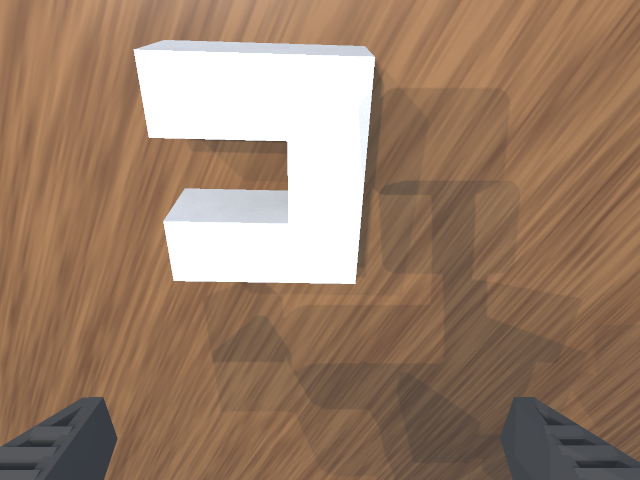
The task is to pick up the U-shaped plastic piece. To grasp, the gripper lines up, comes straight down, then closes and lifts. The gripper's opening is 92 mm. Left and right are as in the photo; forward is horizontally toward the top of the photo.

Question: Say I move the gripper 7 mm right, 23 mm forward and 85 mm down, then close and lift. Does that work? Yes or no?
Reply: Yes

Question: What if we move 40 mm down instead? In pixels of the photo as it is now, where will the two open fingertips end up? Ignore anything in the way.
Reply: [163, 308] and [457, 309]

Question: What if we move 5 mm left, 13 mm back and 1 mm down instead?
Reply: [105, 447] and [473, 446]

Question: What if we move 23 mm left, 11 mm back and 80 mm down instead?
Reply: [140, 265] and [367, 267]
